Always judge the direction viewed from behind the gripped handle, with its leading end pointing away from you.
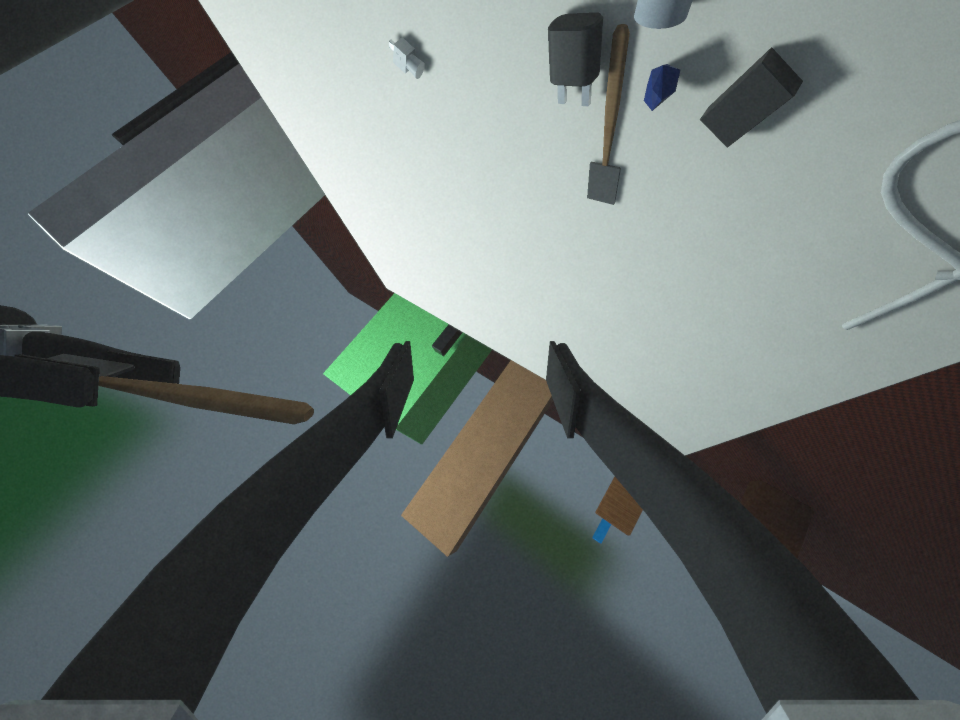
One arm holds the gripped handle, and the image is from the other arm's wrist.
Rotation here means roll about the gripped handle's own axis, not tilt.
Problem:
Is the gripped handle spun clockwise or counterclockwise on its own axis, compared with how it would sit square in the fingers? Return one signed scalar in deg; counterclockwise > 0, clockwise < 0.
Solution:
-18
